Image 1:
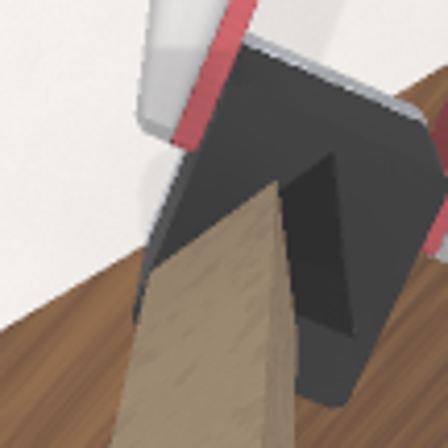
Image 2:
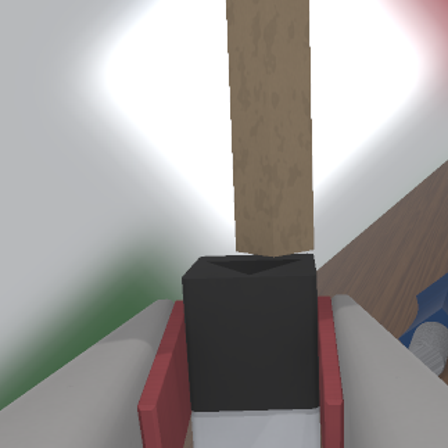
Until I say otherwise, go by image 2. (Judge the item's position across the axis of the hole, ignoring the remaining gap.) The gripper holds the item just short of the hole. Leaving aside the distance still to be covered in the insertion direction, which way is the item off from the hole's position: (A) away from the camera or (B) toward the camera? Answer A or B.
A
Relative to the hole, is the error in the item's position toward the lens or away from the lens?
Away from the lens
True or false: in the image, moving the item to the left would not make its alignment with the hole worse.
True
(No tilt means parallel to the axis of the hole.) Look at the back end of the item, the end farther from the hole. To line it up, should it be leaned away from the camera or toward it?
Toward it
